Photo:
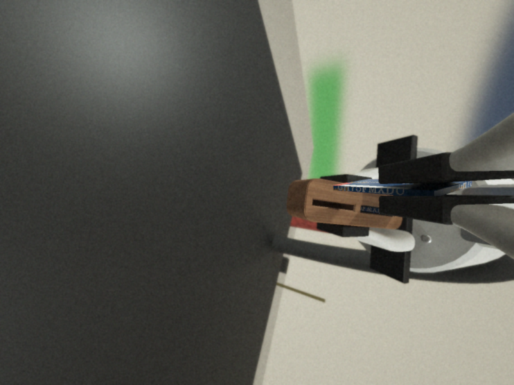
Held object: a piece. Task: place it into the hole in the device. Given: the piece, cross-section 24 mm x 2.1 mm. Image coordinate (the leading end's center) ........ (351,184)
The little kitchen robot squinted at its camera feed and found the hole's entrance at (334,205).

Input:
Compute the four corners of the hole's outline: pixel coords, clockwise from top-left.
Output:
(313,199), (355,204), (354,210), (312,205)
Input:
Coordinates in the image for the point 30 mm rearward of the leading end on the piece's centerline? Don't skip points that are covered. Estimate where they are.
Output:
(444,188)
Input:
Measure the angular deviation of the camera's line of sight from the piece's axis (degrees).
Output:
53.3 degrees
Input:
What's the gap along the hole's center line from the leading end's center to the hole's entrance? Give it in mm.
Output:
5 mm
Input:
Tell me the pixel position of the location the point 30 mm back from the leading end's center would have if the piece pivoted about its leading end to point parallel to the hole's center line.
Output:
(439,180)
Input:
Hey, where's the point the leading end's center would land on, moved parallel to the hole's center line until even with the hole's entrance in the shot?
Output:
(342,184)
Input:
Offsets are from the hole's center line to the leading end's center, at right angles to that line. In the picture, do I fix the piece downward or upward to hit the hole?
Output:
Fix it downward in the picture.
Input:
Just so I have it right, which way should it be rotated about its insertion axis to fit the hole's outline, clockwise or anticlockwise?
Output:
Clockwise
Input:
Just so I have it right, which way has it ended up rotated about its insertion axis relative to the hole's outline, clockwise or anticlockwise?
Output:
Anticlockwise
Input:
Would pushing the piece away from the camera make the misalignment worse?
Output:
Yes
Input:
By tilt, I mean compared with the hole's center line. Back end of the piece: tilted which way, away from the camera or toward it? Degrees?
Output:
Away from the camera, 6.0°
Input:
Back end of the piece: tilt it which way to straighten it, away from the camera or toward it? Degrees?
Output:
Toward the camera, 6.0°
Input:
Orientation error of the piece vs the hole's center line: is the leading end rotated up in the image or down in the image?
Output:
Up
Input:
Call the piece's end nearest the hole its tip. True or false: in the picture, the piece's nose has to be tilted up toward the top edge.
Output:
False
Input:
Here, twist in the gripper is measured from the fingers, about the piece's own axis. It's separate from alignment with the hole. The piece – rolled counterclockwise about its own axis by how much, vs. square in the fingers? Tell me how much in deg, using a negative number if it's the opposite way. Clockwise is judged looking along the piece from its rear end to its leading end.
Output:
7.1
